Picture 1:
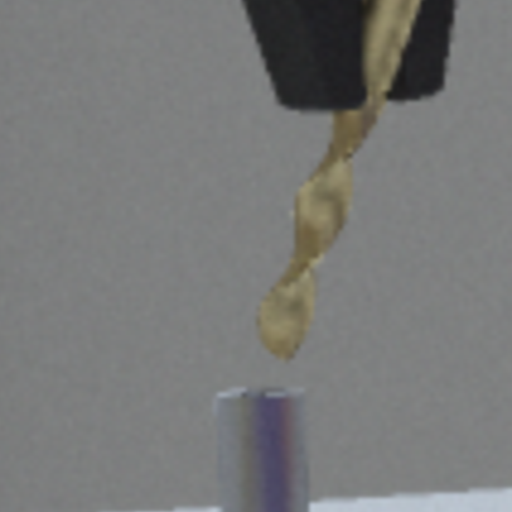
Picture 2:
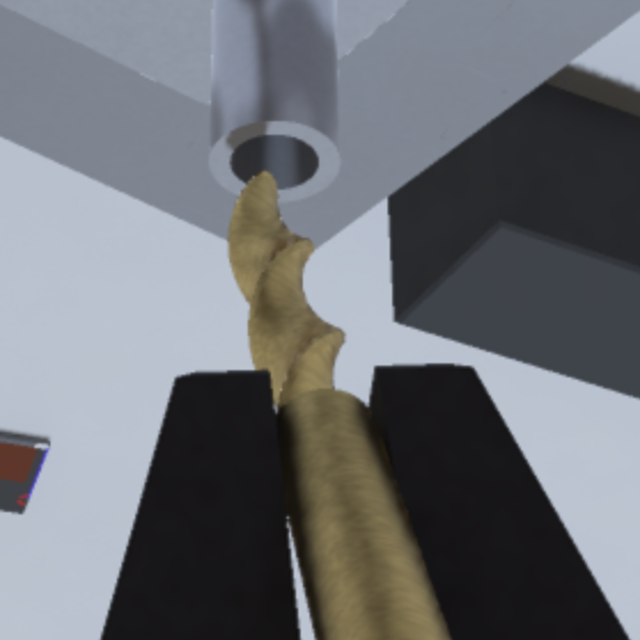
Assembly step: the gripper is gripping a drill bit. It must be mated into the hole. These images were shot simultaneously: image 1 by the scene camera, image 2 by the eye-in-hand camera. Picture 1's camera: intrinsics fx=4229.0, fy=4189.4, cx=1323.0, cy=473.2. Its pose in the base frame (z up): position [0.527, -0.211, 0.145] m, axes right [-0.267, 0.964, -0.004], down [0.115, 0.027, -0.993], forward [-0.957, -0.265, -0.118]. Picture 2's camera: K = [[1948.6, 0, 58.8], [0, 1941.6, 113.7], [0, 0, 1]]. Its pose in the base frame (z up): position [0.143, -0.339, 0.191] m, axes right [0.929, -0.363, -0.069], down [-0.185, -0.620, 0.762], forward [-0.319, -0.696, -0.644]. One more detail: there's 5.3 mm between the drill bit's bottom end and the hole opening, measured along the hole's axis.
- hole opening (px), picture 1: (260, 393)
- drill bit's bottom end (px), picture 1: (274, 345)
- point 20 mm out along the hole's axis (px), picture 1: (254, 213)
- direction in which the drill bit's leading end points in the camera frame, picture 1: [-0.39, 0.80, 0.46]
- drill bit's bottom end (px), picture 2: (259, 208)
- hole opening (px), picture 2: (274, 162)
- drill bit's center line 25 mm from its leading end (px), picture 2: (301, 355)
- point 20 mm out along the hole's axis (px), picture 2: (275, 393)
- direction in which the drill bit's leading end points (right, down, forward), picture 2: [0.00, -0.30, 0.95]
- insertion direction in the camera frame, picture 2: [0.07, -0.76, 0.64]
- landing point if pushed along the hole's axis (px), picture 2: (259, 151)
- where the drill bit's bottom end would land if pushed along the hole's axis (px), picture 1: (276, 392)

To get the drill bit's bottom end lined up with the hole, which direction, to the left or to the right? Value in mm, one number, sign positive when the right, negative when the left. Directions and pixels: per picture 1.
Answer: -1.7

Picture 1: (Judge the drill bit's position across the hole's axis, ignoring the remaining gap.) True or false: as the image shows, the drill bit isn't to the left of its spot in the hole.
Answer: True

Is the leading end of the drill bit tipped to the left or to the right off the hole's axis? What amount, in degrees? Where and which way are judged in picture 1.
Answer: left, 16.8 degrees

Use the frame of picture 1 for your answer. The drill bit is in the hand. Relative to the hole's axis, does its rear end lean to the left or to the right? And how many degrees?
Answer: right, 16.8 degrees

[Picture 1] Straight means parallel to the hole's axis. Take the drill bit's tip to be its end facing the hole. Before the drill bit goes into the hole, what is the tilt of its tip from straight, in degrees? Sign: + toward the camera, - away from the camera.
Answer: -28.0°

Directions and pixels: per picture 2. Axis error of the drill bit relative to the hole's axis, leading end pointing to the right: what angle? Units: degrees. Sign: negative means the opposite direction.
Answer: -5.9

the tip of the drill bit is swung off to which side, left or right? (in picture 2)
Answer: left
